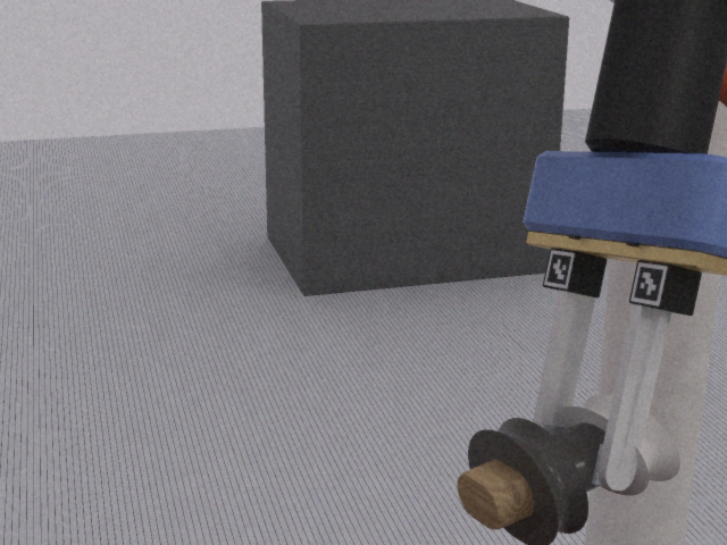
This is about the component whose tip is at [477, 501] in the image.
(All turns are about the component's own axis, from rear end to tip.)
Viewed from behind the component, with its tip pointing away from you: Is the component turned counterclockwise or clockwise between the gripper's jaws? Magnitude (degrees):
Counterclockwise, 6 deg
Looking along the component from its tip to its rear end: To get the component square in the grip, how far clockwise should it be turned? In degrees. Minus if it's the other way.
-6
